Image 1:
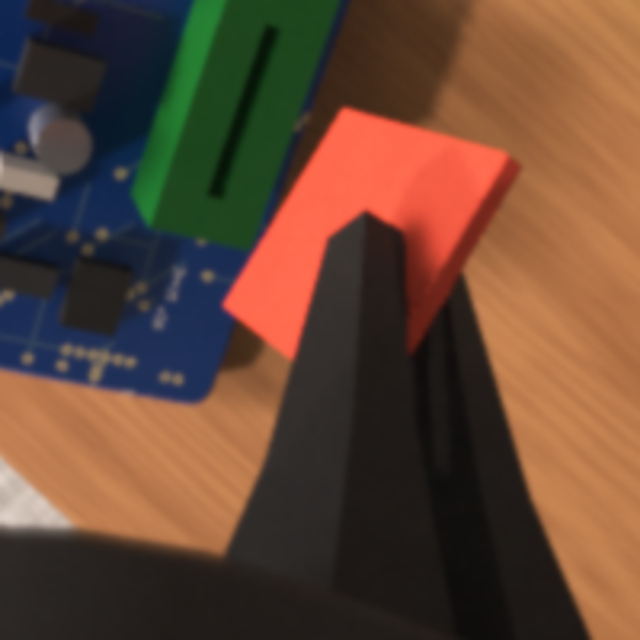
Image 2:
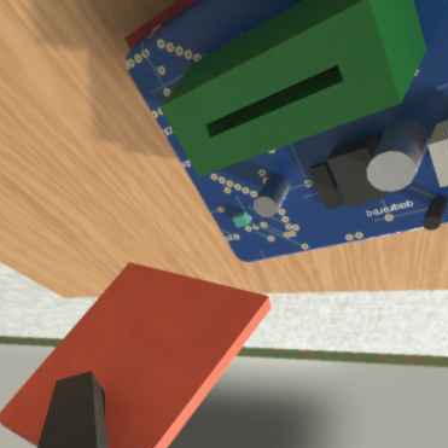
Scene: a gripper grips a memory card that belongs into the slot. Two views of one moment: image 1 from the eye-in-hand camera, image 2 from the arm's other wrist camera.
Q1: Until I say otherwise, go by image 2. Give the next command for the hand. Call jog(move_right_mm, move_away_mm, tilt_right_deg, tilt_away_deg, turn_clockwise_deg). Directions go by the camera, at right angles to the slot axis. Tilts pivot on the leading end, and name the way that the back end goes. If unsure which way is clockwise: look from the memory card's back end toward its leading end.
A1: jog(-4.8, -1.3, 7, -7, -17)
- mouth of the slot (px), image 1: (244, 113)
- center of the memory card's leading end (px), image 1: (290, 211)
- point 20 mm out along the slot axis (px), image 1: (289, 159)
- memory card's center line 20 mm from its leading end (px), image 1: (375, 253)
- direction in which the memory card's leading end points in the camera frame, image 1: [-0.47, -0.14, 0.87]
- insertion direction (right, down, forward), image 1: [-0.39, -0.29, 0.88]
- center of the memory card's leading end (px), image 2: (195, 282)
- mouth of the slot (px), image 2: (266, 105)
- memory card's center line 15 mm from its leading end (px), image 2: (132, 359)
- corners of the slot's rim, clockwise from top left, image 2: (203, 125), (337, 64), (343, 80), (209, 138)
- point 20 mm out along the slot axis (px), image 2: (216, 184)
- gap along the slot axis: 36.3 mm
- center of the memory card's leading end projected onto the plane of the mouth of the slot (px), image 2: (287, 127)
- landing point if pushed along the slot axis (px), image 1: (207, 116)
